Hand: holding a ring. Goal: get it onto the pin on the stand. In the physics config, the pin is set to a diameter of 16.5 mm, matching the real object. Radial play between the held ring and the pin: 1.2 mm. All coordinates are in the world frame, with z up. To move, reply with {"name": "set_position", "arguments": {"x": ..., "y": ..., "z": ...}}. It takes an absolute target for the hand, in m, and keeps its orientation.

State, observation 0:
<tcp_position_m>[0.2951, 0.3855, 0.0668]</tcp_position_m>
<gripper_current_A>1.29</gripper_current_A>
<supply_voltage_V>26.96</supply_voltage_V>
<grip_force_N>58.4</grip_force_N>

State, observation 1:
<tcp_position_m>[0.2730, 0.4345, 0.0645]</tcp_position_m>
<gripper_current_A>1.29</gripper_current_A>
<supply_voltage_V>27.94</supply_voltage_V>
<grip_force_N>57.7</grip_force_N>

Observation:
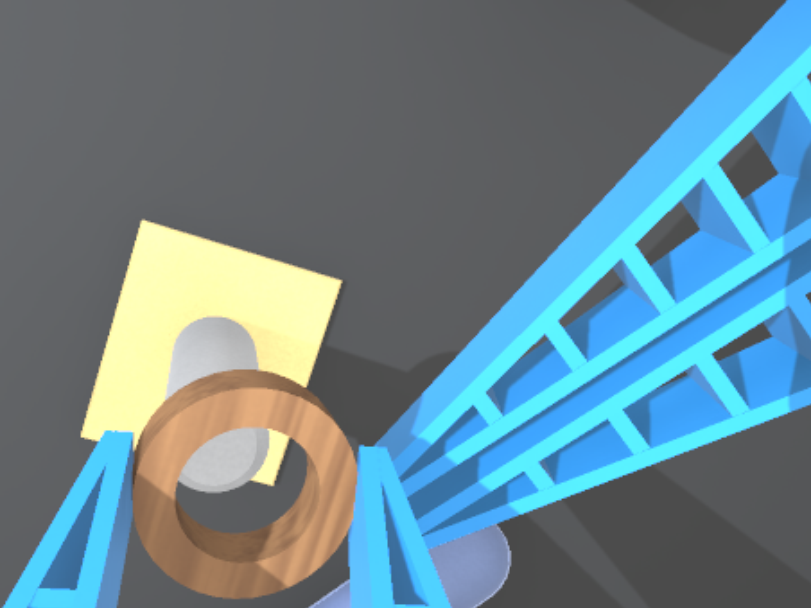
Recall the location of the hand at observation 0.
[0.2951, 0.3855, 0.0668]

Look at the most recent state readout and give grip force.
57.7 N
